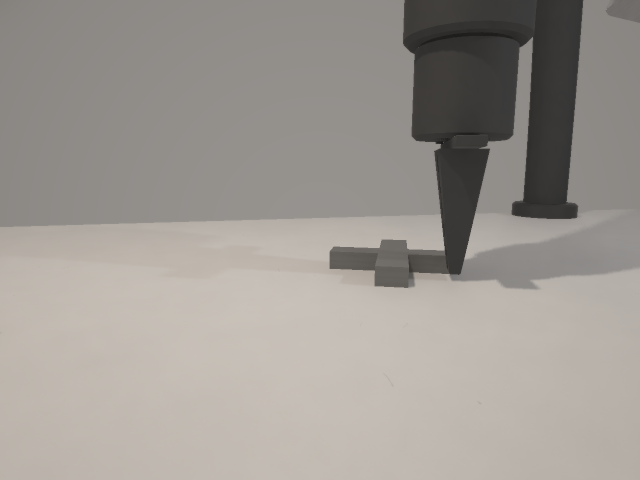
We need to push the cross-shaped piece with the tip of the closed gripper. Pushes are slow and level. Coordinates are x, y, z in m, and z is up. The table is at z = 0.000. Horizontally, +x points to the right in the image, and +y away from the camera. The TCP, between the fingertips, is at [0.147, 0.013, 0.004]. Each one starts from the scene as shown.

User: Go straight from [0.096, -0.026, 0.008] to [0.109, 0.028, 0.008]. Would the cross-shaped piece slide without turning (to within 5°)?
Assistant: Yes

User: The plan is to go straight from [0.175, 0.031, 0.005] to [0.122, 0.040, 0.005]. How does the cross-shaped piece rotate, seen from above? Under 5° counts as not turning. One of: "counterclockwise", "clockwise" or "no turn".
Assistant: no turn

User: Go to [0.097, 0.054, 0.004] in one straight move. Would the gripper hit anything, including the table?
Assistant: Yes

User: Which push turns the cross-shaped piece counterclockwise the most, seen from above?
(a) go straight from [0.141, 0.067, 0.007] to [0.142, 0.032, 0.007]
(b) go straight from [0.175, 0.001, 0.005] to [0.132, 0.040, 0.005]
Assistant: (b)

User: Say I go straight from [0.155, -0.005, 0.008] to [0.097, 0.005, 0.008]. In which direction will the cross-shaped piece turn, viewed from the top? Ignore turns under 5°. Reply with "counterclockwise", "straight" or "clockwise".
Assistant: clockwise

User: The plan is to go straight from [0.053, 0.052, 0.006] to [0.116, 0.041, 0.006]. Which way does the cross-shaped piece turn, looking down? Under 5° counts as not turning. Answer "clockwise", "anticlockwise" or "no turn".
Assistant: no turn

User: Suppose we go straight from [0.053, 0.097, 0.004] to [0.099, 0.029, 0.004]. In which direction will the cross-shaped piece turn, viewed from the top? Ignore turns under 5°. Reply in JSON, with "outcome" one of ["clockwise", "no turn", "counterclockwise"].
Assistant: {"outcome": "counterclockwise"}

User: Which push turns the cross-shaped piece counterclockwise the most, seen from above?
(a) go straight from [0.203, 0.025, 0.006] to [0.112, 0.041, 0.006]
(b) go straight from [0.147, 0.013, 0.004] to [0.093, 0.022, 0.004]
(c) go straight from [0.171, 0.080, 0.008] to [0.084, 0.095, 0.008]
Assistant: (c)

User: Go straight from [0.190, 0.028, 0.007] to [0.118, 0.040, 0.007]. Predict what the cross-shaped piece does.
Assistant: It slides along with almost no turn.
